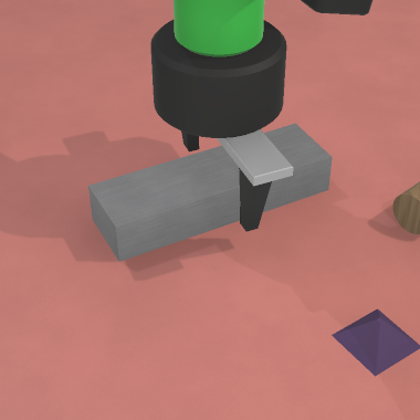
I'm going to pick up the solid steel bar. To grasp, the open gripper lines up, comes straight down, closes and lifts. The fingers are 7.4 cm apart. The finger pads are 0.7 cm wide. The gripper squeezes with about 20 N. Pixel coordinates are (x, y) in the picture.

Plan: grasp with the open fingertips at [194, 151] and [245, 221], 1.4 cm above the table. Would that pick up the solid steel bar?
Yes
